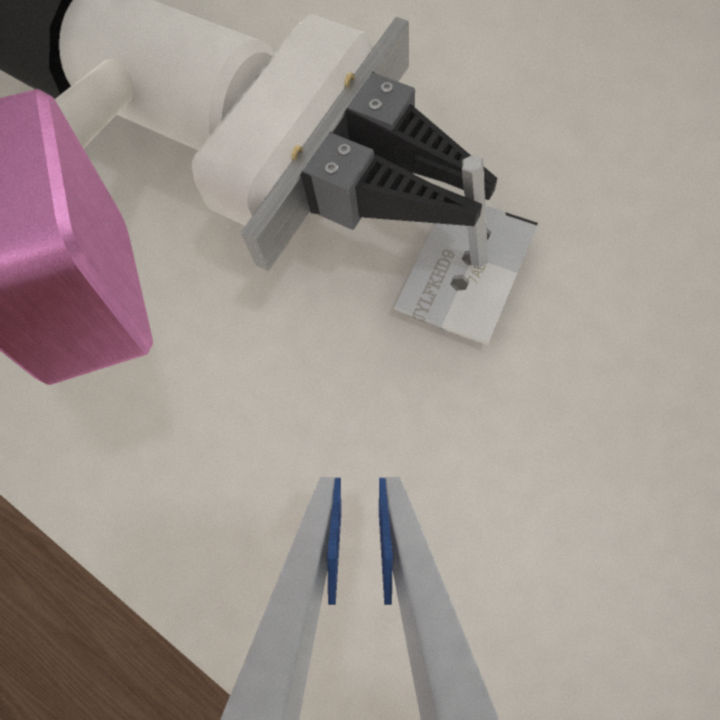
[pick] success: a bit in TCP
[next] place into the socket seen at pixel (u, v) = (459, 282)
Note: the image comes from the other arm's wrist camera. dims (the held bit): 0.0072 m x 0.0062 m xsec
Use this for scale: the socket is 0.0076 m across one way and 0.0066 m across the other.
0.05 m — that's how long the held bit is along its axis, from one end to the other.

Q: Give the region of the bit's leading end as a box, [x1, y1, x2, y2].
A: [472, 253, 486, 266]
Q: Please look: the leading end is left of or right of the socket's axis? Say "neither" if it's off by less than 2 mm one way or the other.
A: Right
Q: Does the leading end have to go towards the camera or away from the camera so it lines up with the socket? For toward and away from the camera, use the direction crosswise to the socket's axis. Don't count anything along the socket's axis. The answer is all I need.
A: Towards
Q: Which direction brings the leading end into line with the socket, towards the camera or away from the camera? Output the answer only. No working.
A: Towards
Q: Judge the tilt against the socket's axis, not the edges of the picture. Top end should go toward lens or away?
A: toward
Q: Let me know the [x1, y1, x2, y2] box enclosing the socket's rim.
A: [450, 274, 469, 290]
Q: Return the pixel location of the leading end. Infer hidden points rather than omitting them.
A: [479, 260]
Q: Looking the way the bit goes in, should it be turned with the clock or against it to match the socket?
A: With it
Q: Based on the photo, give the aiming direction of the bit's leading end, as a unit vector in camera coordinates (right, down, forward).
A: [0.22, 0.43, 0.87]
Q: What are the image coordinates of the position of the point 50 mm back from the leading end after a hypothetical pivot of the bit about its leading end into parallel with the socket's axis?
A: [499, 173]
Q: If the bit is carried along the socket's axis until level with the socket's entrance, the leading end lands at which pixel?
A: [478, 264]
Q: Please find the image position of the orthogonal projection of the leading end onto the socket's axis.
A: [460, 278]
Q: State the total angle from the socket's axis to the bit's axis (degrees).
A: 10°
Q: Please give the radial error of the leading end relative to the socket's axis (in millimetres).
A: 10.8 mm
